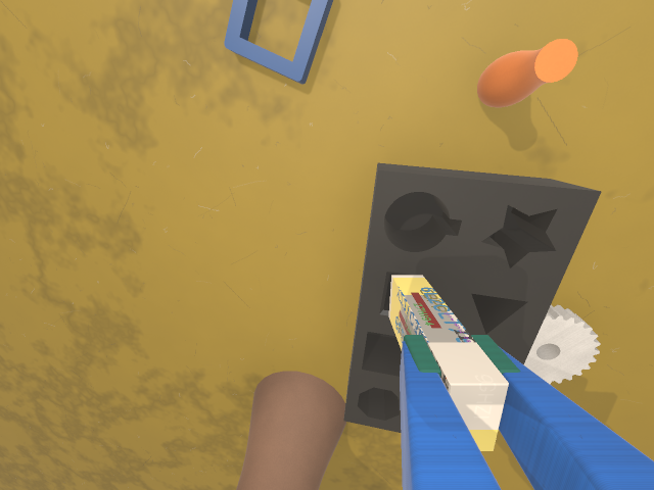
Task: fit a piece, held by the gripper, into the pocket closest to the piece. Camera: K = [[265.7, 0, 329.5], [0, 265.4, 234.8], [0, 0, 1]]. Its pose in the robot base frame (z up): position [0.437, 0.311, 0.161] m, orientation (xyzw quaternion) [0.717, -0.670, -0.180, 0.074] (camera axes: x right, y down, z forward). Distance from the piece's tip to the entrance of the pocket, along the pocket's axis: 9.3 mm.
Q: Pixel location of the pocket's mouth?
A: [401, 296]

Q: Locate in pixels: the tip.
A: [404, 295]

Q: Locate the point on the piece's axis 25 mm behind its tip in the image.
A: [421, 326]

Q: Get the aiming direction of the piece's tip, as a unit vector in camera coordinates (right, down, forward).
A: [0.00, -0.28, 0.96]

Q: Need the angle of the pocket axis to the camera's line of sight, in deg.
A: 33

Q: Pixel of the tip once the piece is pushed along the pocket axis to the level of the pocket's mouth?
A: [403, 285]

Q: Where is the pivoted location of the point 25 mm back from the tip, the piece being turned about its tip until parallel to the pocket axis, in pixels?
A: [411, 330]

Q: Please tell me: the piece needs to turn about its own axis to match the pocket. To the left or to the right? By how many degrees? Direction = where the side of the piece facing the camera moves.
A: 5° right

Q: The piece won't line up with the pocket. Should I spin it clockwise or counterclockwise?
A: Spin it 5° clockwise.

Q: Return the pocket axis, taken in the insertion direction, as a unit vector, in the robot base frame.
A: [0.00, 0.00, -1.00]

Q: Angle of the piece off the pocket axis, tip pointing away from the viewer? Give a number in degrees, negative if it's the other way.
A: 2

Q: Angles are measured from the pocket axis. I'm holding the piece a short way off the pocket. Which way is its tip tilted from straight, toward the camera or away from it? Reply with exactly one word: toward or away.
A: away

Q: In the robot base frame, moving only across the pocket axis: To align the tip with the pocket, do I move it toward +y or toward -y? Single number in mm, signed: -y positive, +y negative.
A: -0.1

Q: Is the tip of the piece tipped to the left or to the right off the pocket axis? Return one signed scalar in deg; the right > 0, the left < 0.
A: -10

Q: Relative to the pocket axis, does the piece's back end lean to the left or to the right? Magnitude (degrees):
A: 10° right

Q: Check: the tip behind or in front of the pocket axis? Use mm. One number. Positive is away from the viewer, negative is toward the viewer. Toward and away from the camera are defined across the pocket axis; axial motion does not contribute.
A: -6.2

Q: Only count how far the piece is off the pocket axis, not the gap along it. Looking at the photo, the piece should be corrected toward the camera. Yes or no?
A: No

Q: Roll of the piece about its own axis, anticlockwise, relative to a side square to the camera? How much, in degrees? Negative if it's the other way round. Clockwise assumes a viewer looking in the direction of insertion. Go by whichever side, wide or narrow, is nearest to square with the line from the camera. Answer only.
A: -30

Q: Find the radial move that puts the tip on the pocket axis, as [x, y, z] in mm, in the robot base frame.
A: [-6.4, 0.1, 0.0]

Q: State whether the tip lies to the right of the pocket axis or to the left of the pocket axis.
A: Right

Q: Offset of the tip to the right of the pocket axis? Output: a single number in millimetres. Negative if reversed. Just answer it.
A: 1.8

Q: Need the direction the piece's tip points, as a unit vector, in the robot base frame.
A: [-0.09, 0.15, -0.98]

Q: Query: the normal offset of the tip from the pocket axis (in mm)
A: 6.4
